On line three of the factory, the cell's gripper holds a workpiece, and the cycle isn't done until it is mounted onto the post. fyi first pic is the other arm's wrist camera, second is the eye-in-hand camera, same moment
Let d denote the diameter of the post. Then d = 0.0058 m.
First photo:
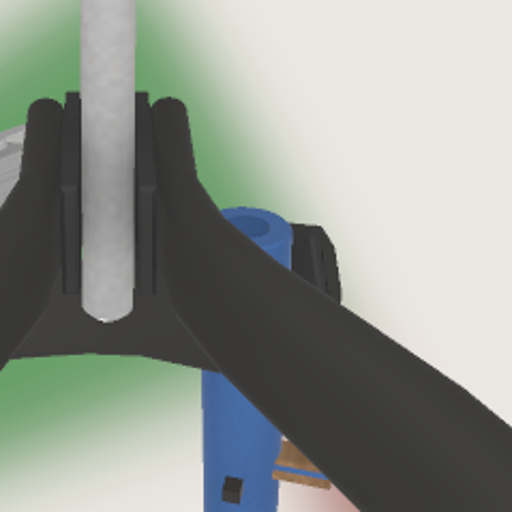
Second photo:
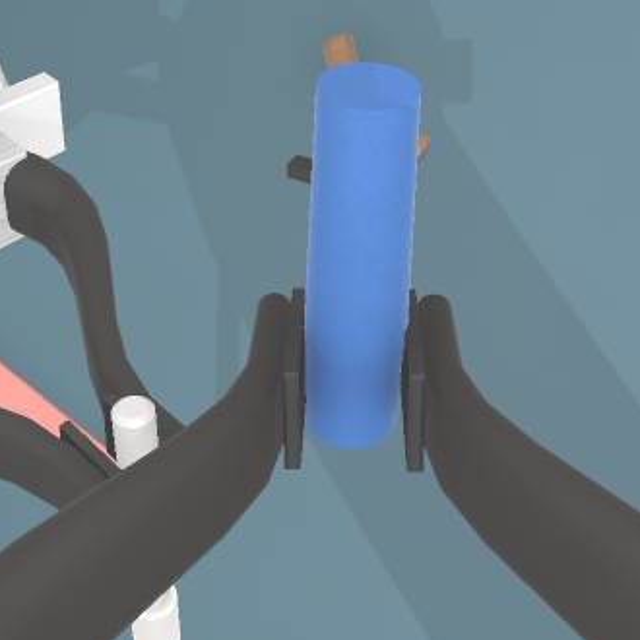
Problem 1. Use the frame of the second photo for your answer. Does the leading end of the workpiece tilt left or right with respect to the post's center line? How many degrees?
1 degree right
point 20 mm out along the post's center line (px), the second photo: (120, 293)
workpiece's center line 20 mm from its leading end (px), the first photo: (243, 359)
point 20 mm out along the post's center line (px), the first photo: (107, 455)
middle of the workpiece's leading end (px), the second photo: (350, 416)
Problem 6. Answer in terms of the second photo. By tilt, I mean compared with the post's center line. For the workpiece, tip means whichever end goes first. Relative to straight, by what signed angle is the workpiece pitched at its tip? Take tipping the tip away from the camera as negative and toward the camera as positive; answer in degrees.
+2°
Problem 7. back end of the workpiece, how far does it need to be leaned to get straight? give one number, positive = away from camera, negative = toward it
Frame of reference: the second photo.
-2°
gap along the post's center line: 1.2 mm
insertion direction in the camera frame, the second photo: [0.00, 0.78, 0.62]
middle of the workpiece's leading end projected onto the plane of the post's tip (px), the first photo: (246, 217)
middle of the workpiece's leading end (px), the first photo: (246, 226)
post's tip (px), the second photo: (132, 407)
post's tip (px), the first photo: (107, 311)
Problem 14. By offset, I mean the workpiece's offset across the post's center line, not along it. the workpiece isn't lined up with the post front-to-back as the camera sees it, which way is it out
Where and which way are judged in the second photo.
forward, toward the camera
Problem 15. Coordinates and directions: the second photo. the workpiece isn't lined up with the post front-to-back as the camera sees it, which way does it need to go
back, away from the camera
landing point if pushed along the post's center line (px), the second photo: (349, 422)
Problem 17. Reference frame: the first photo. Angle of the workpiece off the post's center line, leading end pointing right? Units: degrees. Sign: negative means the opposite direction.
-1
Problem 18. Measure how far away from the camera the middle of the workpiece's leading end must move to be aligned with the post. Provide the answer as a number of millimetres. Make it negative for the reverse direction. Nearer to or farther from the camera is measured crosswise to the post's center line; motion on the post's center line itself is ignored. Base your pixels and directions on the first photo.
-23.1
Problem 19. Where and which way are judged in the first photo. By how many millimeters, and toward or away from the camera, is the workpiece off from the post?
23.1 mm away from the camera.
